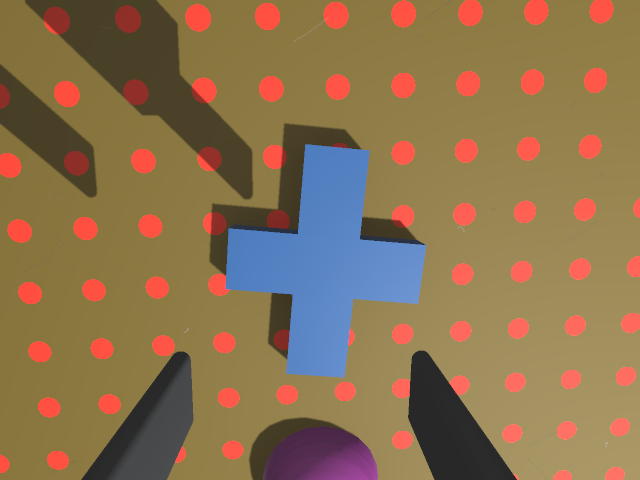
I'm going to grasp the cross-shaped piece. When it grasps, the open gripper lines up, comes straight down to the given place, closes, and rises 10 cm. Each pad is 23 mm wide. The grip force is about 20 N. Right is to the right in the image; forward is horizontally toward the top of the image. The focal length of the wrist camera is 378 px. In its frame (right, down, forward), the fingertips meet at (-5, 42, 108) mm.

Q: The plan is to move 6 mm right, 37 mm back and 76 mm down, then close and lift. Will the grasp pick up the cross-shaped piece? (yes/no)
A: yes

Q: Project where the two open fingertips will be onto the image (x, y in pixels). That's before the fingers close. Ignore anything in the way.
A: (253, 371) and (375, 370)

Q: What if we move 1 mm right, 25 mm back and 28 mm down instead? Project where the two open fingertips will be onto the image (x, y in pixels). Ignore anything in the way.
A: (223, 408) and (389, 406)

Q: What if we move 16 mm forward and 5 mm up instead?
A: (184, 339) and (415, 338)

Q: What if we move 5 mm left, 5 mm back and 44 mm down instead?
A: (213, 339) and (366, 339)

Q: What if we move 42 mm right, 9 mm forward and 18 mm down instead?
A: (337, 329) and (518, 328)
